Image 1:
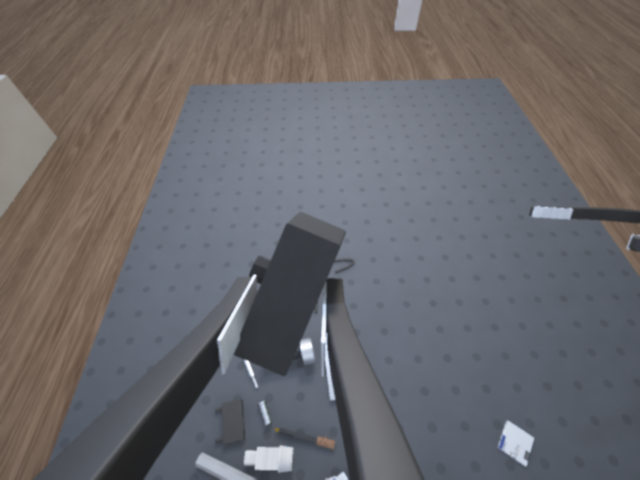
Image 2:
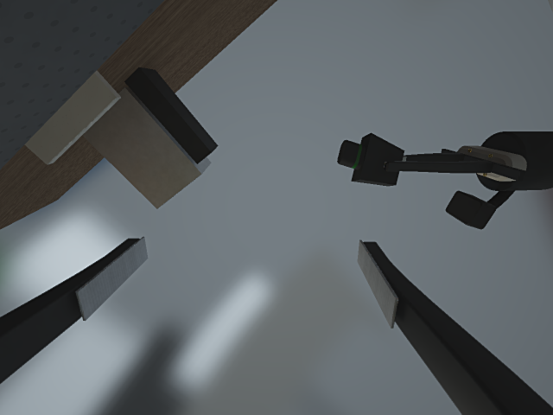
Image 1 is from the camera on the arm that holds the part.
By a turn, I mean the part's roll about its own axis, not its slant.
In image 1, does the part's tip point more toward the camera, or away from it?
away
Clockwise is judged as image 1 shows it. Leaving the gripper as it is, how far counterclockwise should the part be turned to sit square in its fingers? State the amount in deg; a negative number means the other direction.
22.2
